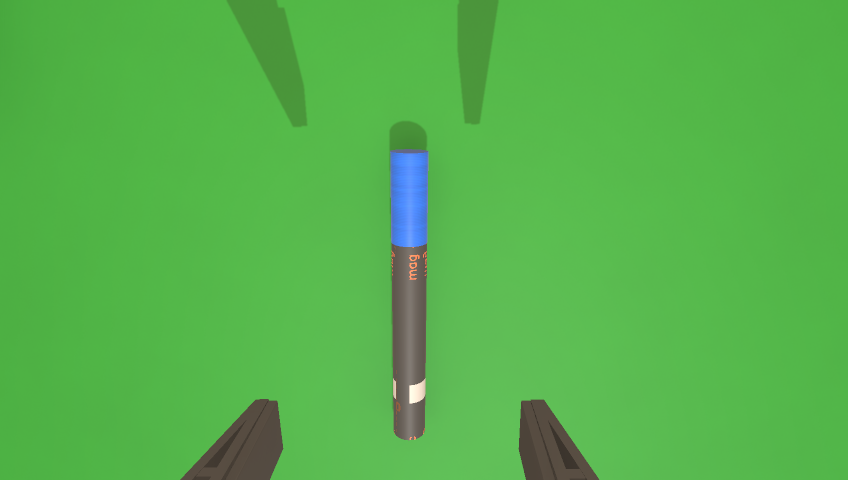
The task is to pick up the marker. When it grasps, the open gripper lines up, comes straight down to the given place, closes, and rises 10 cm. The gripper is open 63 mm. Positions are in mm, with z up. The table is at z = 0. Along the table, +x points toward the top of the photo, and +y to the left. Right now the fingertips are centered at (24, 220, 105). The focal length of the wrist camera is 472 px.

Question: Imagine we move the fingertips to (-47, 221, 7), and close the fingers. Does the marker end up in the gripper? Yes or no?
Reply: Yes

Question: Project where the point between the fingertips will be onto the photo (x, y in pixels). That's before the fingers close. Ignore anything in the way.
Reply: (412, 414)

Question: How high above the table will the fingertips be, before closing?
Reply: 7 mm

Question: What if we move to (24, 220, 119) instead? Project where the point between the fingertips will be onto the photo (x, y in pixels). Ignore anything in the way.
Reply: (395, 463)

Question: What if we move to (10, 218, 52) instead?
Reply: (413, 361)
